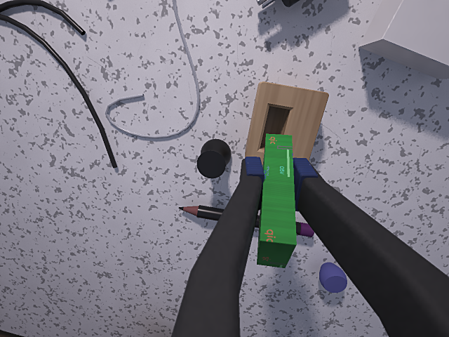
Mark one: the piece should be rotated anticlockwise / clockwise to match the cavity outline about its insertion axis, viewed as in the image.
clockwise
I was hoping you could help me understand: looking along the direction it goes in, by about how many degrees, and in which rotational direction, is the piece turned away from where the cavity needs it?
9° counterclockwise
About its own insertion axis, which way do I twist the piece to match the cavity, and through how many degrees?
Clockwise, through 9 degrees.
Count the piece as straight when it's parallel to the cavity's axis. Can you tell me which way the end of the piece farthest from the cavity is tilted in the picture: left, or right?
Left
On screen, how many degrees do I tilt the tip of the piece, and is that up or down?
31°, down
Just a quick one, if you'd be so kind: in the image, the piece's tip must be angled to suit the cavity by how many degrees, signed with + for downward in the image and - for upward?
+31°
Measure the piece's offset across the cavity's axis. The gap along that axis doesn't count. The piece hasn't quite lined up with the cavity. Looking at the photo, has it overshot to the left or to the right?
It has overshot to the left.
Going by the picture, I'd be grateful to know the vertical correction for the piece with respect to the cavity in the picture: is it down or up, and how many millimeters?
Up, 7 mm
